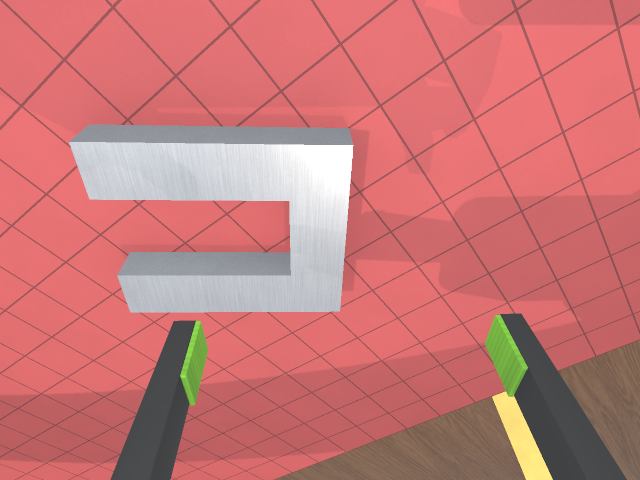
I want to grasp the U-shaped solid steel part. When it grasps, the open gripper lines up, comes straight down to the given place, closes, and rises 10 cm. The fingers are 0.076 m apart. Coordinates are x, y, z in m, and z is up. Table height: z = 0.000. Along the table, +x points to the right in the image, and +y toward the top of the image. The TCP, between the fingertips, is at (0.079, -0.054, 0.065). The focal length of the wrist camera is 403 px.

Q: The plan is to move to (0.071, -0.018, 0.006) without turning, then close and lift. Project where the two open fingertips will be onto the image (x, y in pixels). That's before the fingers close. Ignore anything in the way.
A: (197, 121) and (426, 119)

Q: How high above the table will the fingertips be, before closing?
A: 0.006 m

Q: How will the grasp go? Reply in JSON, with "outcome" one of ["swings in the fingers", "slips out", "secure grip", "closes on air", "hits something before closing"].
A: {"outcome": "hits something before closing"}

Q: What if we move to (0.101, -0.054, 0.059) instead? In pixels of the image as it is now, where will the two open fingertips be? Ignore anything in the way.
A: (289, 314) and (557, 308)

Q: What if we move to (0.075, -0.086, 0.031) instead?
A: (225, 321) and (424, 317)

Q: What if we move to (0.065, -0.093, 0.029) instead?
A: (205, 327) and (397, 323)

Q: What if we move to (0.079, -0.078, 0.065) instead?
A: (218, 388) and (469, 381)
